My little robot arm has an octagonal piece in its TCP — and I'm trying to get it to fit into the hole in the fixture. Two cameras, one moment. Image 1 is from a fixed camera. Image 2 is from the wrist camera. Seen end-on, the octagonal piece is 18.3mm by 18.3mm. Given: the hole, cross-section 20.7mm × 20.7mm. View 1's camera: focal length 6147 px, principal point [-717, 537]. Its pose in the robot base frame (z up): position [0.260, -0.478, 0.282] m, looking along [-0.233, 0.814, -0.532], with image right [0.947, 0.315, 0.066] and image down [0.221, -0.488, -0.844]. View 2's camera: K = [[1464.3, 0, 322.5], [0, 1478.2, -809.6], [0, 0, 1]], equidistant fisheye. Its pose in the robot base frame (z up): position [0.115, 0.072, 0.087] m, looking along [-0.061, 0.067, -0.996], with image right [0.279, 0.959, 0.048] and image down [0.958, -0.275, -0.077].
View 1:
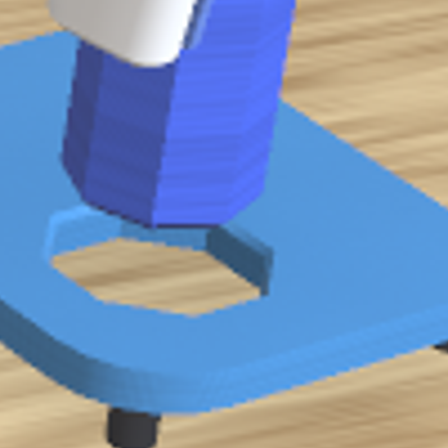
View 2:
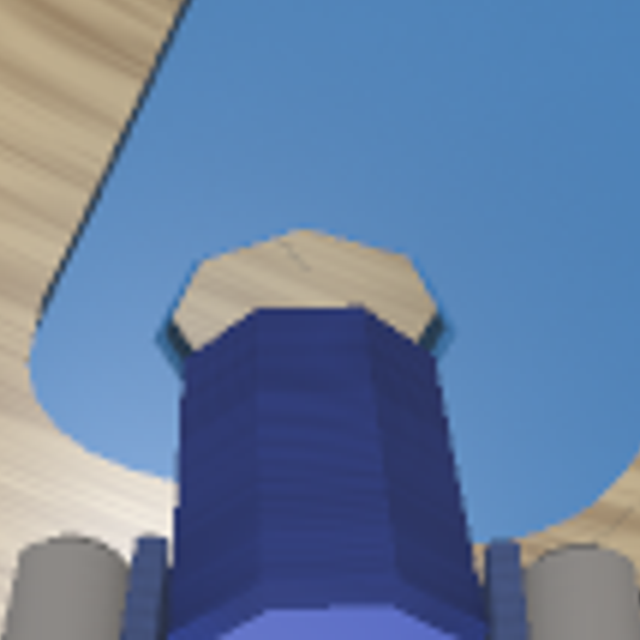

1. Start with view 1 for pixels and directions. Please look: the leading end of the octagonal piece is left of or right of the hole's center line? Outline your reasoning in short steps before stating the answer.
Tip at [159, 188], hole at [158, 254]
Gap along the axis ≈ 7.1 mm
Pushed straight in, it lands at [149, 251]
Its miss has a component of 9.5 px left
Scale that way ≈ 10.29 px/mm
Offset = 9.5 / 10.29 = 0.9 mm
=> left
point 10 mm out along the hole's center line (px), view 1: [172, 164]
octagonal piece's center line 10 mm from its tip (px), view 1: [174, 97]
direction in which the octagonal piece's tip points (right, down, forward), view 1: [-0.07, 0.84, 0.53]
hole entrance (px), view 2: [306, 338]
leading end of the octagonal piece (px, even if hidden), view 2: [308, 385]
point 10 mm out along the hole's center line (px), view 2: [311, 418]
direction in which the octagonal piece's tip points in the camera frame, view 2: [-0.05, 0.08, 1.00]
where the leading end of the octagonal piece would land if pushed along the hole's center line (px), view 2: [305, 330]
